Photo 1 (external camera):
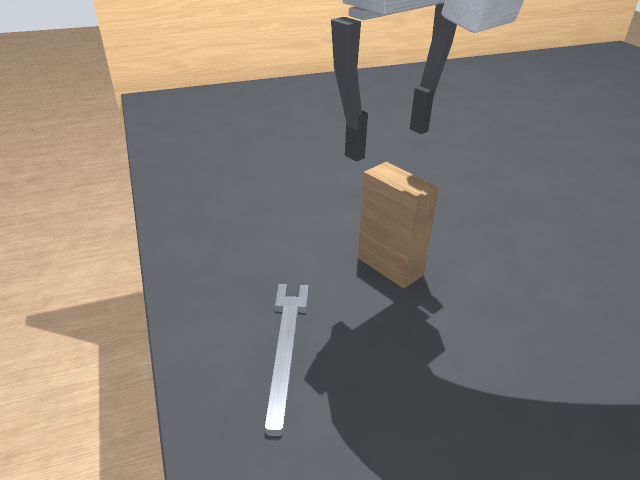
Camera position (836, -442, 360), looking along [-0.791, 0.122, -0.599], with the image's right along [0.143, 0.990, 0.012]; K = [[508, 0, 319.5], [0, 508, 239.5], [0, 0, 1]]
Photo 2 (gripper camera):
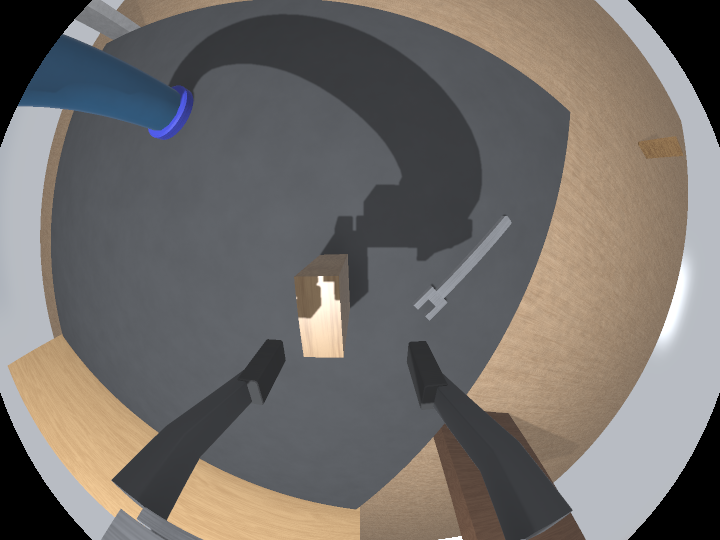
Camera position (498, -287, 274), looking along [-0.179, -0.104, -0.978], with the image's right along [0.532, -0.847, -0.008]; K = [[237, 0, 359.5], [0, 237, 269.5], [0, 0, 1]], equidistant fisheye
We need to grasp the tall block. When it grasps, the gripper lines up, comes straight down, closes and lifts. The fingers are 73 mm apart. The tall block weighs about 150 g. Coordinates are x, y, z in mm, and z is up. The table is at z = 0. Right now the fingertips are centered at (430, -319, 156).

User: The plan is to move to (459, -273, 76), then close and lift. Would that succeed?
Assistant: No

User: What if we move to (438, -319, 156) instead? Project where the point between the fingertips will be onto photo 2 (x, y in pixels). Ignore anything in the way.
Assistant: (351, 344)

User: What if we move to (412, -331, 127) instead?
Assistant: (349, 357)

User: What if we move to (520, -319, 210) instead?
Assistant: (491, 219)

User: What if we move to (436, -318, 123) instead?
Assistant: (351, 322)
